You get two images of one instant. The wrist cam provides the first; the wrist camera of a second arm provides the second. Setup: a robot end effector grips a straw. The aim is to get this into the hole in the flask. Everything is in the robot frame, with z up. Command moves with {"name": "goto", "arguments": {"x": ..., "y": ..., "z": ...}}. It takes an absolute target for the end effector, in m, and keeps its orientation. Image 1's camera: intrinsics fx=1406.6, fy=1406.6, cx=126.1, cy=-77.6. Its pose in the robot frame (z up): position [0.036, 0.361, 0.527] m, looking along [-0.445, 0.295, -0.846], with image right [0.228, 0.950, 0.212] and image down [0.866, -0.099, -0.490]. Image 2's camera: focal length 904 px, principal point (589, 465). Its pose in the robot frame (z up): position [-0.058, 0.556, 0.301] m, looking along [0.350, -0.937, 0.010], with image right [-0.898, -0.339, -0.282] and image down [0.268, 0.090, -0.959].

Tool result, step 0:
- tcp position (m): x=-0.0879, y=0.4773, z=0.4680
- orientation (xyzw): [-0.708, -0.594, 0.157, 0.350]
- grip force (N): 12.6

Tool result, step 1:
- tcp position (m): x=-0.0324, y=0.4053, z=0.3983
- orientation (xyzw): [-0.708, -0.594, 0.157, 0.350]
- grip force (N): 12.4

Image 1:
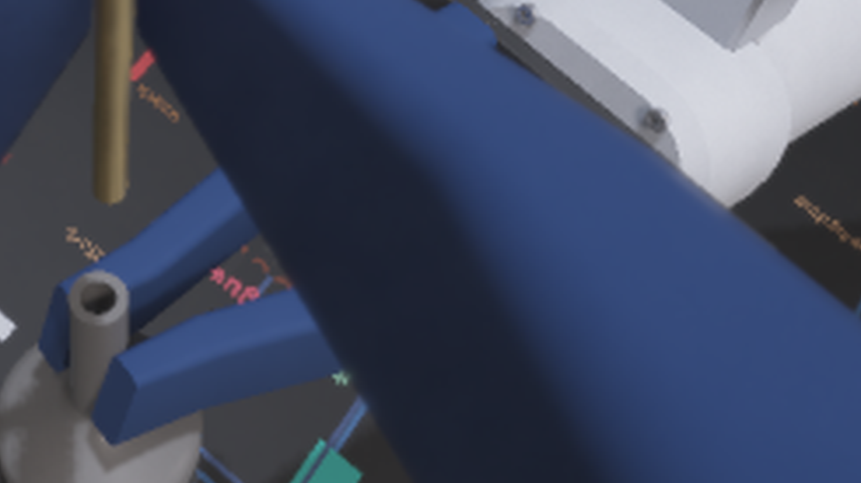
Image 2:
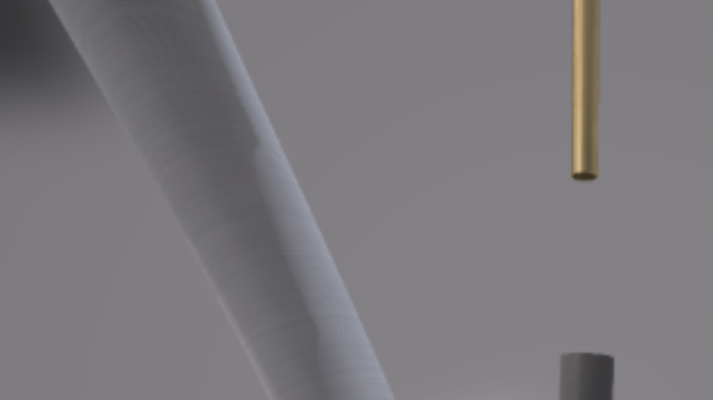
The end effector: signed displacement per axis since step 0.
x=0.0555, y=-0.0720, z=-0.0697
